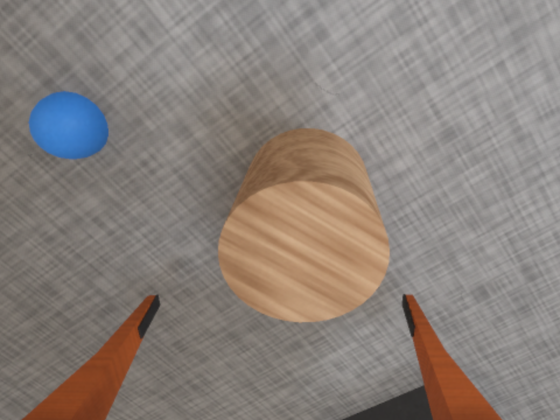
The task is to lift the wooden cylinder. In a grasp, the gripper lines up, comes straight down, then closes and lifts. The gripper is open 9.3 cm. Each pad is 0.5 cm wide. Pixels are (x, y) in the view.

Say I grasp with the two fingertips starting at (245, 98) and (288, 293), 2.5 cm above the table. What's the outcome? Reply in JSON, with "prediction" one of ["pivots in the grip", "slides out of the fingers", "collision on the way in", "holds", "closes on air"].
{"prediction": "holds"}
